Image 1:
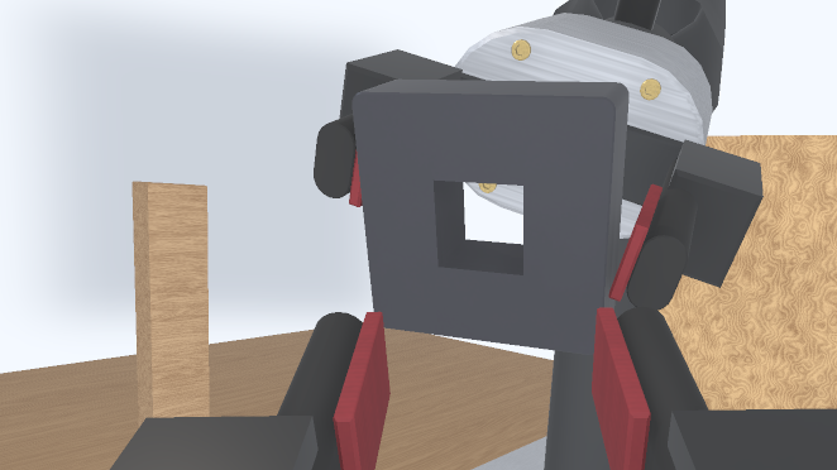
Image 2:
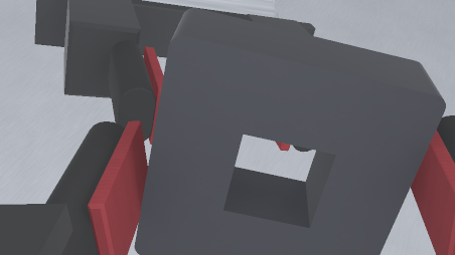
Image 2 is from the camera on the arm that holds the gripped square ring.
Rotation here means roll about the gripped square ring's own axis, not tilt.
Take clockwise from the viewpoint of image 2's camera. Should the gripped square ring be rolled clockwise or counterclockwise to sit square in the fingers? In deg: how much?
15 deg counterclockwise

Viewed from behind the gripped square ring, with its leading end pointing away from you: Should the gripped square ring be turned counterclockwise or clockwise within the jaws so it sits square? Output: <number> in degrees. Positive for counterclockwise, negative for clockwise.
15

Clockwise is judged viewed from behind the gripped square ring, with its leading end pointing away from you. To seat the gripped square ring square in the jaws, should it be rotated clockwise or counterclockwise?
Counterclockwise

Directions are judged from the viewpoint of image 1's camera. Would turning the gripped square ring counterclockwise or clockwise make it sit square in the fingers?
Clockwise
